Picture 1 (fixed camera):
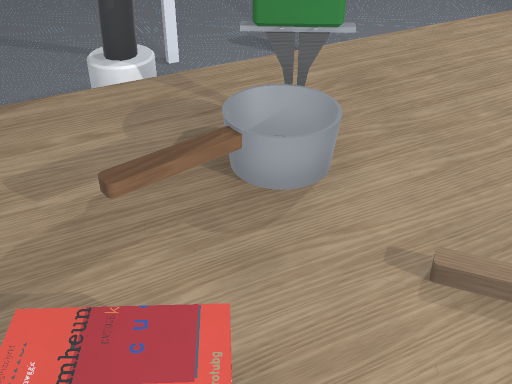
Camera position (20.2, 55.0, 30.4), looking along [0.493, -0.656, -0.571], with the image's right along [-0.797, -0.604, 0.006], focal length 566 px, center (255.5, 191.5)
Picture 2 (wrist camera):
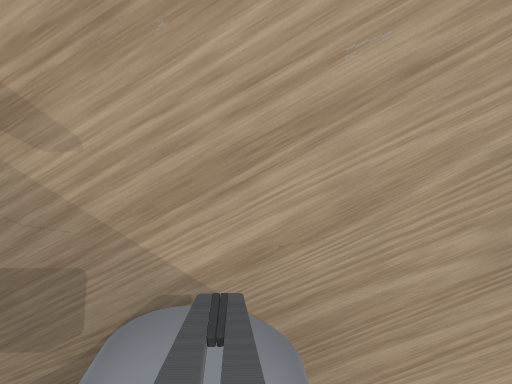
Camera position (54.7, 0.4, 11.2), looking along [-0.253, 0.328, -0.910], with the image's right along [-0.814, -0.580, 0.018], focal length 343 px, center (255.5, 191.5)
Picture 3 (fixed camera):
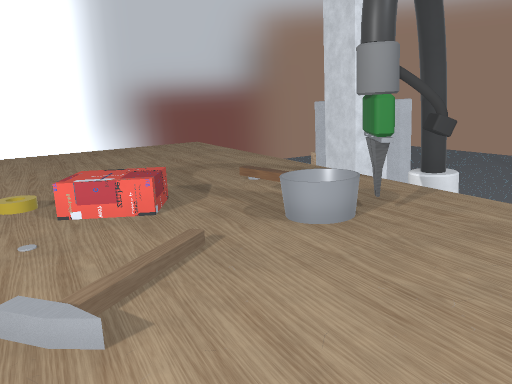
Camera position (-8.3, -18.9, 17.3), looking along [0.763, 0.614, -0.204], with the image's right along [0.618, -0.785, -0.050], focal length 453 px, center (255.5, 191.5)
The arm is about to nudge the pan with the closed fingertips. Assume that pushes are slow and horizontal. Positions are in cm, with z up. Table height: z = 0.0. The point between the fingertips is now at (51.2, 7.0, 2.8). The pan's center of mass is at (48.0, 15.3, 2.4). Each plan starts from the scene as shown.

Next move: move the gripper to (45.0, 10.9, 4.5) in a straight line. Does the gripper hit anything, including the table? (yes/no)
yes

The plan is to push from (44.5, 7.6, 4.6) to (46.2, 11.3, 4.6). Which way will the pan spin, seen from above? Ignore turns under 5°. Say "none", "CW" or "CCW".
none
